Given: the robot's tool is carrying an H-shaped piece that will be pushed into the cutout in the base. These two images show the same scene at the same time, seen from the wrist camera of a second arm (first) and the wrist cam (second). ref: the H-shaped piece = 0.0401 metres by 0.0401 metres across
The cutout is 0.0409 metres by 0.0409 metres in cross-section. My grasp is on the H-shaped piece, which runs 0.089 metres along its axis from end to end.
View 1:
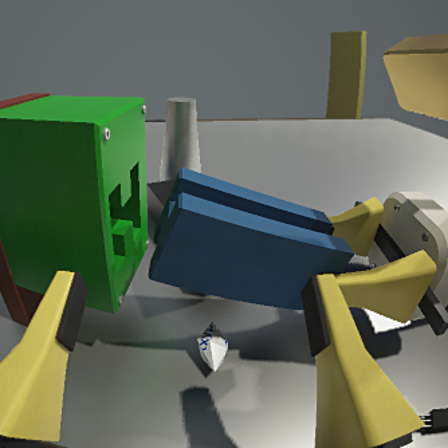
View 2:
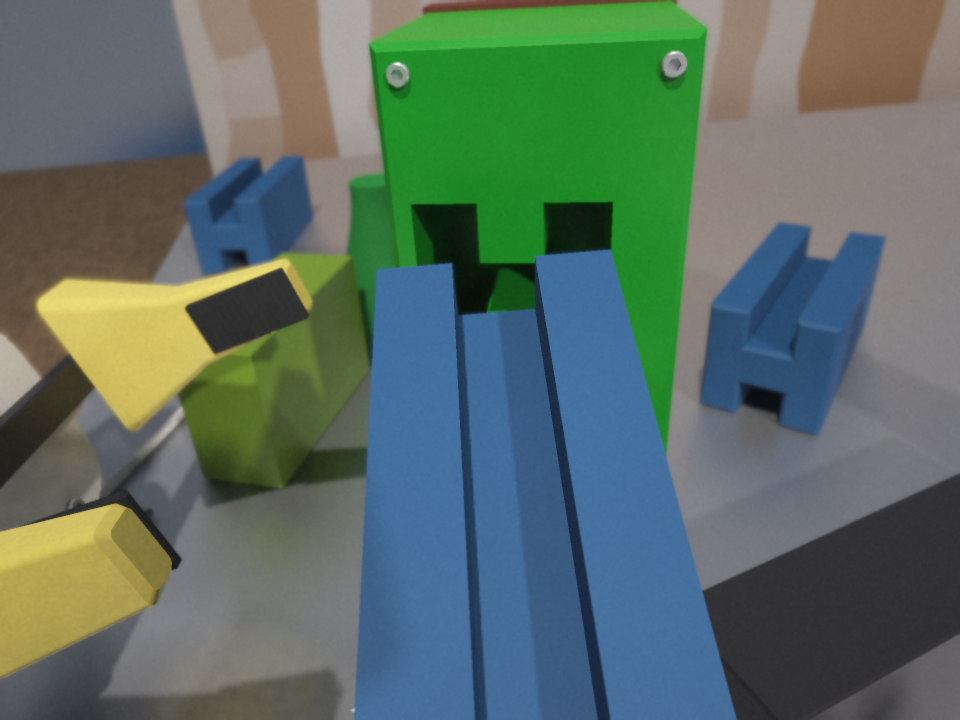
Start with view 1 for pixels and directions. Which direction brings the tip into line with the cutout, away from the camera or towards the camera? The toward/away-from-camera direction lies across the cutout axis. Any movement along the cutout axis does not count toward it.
away

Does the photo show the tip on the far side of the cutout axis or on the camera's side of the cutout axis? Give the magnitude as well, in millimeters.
camera's side, 1.4 mm

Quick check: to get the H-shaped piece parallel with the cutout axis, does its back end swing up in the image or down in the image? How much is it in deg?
up, 11°

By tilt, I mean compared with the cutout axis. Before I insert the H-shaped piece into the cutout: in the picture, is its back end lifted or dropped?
Dropped

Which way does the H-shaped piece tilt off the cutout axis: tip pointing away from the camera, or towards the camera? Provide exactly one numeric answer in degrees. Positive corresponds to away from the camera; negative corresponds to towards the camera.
-18
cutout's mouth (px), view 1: x=127, y=215
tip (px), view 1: x=164, y=220
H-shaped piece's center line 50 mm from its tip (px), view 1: x=260, y=247
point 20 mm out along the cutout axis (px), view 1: x=168, y=220
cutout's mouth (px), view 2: x=512, y=295
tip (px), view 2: x=497, y=333
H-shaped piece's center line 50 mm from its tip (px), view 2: x=522, y=581
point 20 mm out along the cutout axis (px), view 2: x=504, y=339
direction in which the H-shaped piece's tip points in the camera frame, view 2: [-0.06, -0.76, 0.65]
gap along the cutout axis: 18.4 mm
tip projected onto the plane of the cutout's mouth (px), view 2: x=506, y=293
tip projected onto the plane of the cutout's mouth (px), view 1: x=126, y=215

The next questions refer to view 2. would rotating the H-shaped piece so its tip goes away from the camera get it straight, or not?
yes

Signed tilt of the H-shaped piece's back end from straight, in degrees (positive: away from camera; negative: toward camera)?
+17°
